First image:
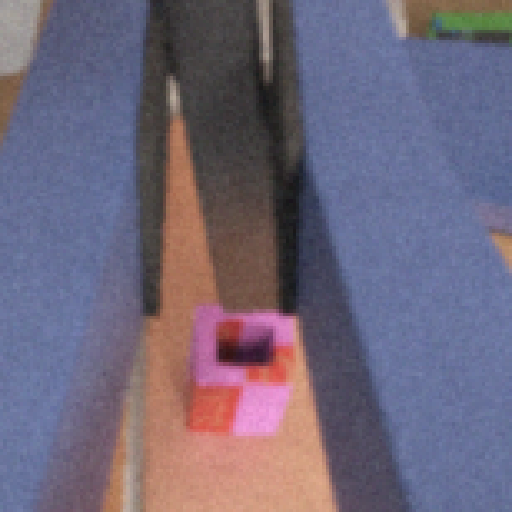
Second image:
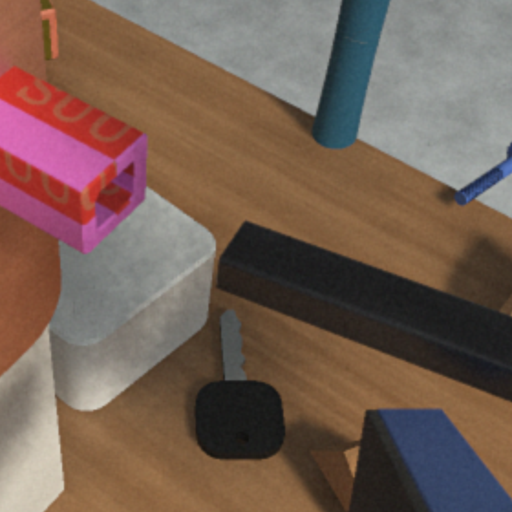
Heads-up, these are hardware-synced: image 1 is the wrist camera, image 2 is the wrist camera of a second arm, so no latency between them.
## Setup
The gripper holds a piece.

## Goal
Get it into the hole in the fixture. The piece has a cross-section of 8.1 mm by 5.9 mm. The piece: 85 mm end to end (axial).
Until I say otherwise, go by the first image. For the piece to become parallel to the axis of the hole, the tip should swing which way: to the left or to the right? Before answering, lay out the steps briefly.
Tip at (252, 292)
50 mm back along its center line: (224, 99)
If it were straight, that would be at (301, 84)
The difference has a component of 70.8 px to the left
At about 10.51 px/mm, that's 70.8 / 10.51 = 6.7 mm
Its back end leans asin(6.7 / 50) = 8° that way, so its tip points to the right
Final answer: left

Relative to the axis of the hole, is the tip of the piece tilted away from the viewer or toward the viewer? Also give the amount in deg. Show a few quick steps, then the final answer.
Tip at (252, 292)
50 mm back along its center line: (224, 99)
If it were straight, that would be at (301, 84)
The difference has a component of 29.1 px toward the viewer
At about 8.85 px/mm, that's 29.1 / 8.85 = 3.3 mm
Its back end leans asin(3.3 / 50) = 4° that way, so its tip points away from the viewer
Final answer: away, 4°
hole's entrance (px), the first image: (244, 342)
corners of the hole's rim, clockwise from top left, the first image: (214, 320), (274, 322), (275, 365), (214, 363)
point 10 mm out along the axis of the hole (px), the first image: (251, 315)
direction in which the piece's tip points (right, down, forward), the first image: [0.08, 0.52, 0.85]
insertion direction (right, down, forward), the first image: [-0.07, 0.55, 0.83]
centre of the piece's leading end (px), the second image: (230, 254)
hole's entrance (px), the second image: (116, 196)
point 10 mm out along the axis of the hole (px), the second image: (177, 229)
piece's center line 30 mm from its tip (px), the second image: (457, 338)
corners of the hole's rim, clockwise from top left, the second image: (96, 196), (136, 160), (135, 196), (97, 231)
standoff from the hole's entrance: 18.0 mm
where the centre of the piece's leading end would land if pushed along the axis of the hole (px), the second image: (119, 193)
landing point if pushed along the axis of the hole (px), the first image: (240, 342)

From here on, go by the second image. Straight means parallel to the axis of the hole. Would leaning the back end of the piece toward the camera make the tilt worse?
No
